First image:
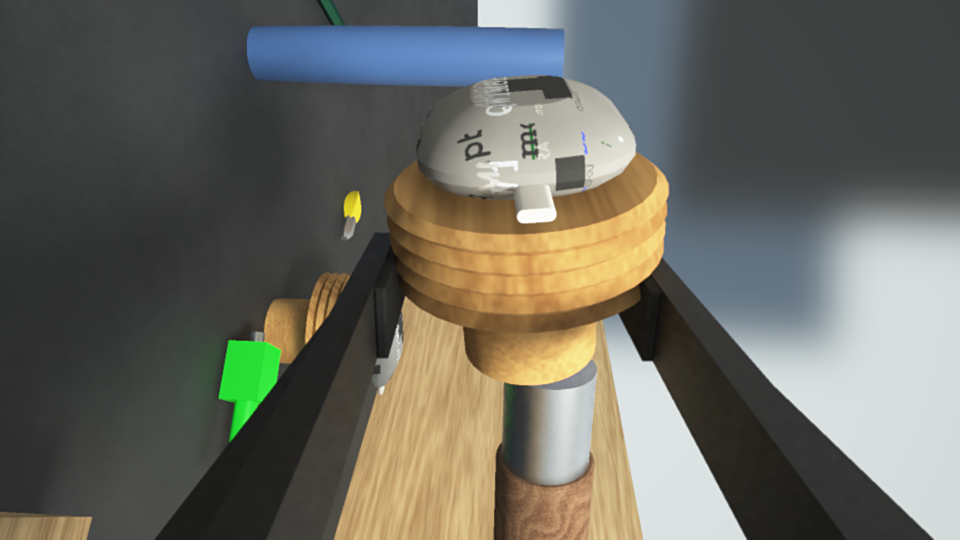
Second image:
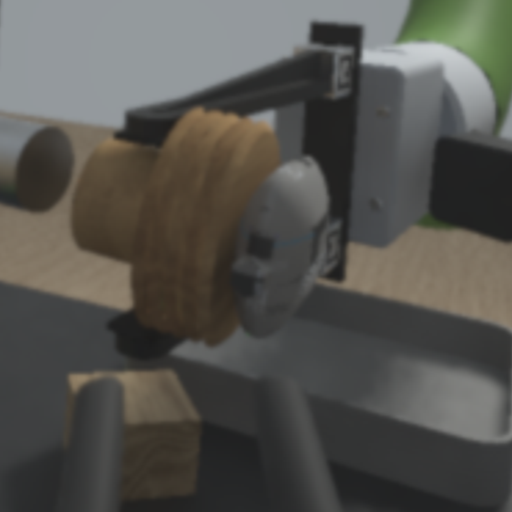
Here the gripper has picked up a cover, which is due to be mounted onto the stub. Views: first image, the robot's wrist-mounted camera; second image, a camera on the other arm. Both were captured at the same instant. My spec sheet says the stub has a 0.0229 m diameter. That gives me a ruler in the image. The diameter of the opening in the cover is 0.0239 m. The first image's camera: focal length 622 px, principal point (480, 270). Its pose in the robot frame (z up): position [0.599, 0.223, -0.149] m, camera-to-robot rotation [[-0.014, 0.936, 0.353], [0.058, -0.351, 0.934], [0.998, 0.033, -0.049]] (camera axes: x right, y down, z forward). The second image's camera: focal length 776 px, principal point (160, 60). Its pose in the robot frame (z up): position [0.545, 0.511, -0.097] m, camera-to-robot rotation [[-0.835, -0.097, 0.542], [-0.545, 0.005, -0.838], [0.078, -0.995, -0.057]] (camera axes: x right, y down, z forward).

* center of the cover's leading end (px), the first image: (529, 342)
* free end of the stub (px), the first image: (550, 365)
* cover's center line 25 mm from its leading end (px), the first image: (525, 246)
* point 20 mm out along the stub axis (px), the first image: (555, 290)
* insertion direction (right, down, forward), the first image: [-0.01, 0.94, 0.35]
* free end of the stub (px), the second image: (45, 169)
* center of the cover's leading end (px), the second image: (99, 194)
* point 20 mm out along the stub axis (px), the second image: (107, 184)
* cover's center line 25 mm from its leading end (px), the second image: (188, 218)
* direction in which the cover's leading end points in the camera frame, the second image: [-0.91, -0.17, 0.38]
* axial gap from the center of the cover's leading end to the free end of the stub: 10.8 mm
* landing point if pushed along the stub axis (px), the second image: (67, 186)
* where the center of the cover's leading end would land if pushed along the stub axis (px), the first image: (527, 383)
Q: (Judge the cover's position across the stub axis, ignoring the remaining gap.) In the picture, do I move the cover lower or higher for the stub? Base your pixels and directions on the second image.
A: Move it higher in the picture.
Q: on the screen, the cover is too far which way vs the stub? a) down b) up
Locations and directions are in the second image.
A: a
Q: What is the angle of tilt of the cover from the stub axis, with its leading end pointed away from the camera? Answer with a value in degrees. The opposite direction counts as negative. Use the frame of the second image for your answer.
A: -11
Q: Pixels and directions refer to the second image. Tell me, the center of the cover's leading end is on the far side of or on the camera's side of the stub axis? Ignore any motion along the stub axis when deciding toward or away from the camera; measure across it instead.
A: far side
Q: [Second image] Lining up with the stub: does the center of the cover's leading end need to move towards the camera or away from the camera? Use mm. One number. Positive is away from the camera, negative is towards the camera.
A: -10.5
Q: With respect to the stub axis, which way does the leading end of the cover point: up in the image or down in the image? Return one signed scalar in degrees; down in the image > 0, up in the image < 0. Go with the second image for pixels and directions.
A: -1
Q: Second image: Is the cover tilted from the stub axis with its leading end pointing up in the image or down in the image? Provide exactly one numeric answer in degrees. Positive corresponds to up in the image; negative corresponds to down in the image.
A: 1
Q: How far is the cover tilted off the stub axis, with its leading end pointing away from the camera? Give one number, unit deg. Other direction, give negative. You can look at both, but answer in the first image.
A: 10
